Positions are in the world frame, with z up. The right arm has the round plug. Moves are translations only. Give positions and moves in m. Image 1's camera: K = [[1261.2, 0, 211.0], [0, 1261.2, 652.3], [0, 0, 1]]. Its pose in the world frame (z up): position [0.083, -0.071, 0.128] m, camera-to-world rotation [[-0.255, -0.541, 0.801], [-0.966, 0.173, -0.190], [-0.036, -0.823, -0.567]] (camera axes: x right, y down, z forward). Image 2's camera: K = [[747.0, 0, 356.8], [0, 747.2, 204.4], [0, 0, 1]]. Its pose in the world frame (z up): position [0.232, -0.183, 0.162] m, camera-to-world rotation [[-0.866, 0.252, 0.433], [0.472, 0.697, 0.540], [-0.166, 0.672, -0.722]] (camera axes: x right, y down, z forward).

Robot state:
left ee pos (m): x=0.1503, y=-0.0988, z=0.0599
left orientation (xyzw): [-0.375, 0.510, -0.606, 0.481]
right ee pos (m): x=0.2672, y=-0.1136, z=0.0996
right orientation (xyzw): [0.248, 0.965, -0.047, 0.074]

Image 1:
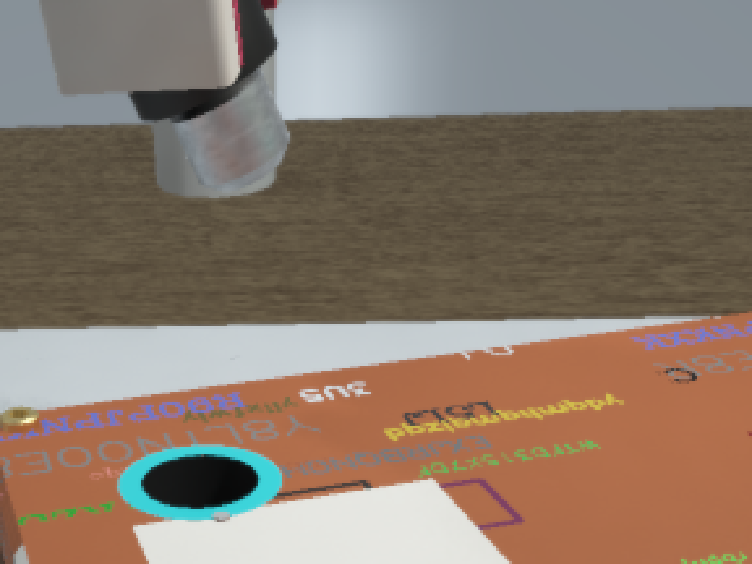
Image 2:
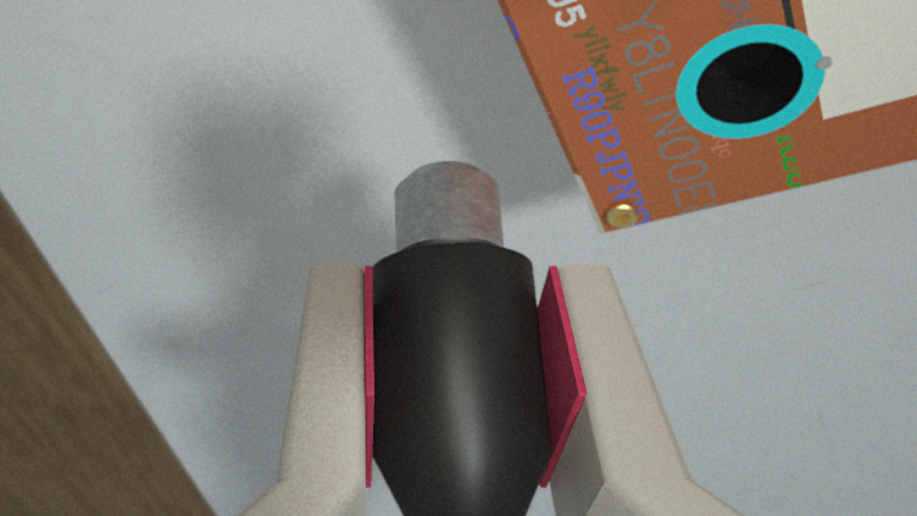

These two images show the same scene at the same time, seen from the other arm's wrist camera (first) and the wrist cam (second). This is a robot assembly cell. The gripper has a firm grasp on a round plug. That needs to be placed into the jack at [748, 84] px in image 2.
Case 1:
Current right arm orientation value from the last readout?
[0.248, 0.965, -0.047, 0.074]
